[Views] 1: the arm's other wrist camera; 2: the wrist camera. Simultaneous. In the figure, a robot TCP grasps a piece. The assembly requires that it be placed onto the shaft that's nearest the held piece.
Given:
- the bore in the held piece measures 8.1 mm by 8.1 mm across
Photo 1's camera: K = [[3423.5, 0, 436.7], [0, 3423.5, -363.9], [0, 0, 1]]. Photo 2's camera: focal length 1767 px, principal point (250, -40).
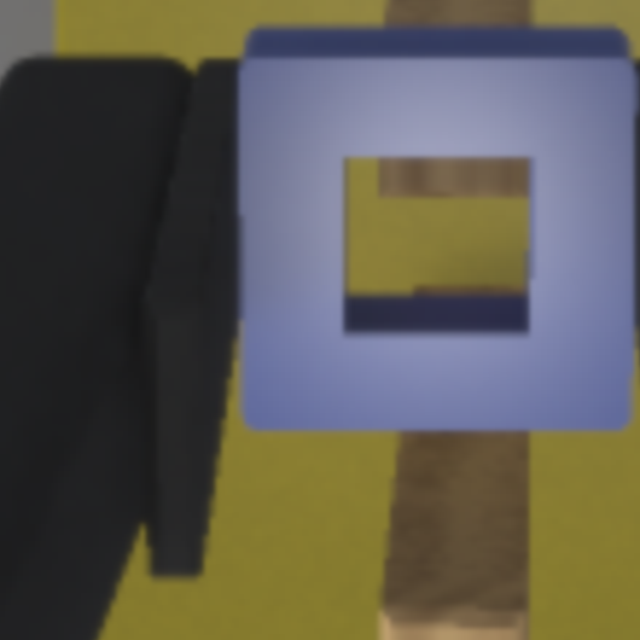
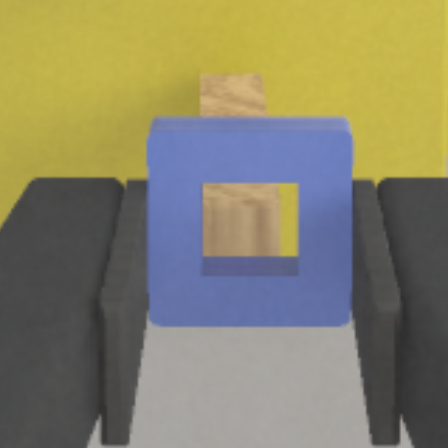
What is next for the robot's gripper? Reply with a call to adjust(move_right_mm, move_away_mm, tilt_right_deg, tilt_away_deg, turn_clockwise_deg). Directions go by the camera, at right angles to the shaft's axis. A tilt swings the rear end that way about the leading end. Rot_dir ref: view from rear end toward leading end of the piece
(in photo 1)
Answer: adjust(0.4, -3.2, -2, -1, 0)
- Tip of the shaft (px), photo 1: (453, 128)
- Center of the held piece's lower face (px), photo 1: (437, 207)
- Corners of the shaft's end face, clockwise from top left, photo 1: (390, 67), (516, 69), (516, 189), (391, 188)
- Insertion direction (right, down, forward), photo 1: [0.03, -0.17, 0.98]
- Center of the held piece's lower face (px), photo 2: (250, 211)
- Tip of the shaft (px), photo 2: (241, 239)
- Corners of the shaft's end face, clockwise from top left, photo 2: (209, 209), (273, 208), (273, 269), (209, 270)
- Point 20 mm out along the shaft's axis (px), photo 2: (248, 333)
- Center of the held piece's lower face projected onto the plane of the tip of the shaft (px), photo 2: (249, 205)
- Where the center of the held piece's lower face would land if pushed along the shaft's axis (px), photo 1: (438, 196)

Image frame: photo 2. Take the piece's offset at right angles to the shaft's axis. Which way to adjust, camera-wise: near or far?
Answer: Far.

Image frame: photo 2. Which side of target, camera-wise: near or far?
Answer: Near.
